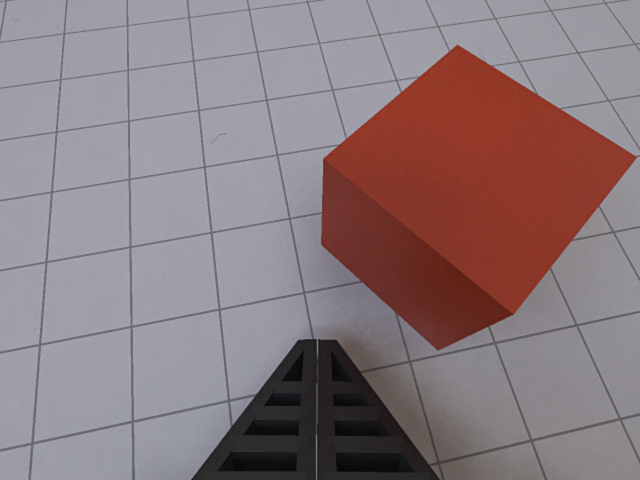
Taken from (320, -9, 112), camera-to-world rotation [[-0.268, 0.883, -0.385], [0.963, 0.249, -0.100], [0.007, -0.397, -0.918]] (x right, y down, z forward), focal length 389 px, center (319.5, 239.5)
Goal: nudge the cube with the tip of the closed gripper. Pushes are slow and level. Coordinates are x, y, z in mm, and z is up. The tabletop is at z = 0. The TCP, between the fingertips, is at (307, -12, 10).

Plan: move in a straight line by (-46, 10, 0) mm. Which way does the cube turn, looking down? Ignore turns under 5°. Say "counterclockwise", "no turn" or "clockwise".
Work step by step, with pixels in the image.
The push goes from (317, 352) to (391, 205).
In the image, it goes mostly up.
The center of mass is at (446, 210). Projected to the push's height, it's at (433, 230).
The push's line passes left of the center of mass.
Pushing up, left of the center of mass, turns it clockwise.
Answer: clockwise
